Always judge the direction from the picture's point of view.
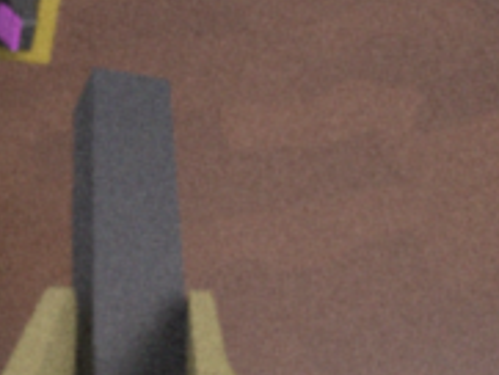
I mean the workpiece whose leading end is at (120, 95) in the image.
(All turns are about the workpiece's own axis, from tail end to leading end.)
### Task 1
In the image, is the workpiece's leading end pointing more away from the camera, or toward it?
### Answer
Away
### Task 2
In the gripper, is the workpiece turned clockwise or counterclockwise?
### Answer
Clockwise
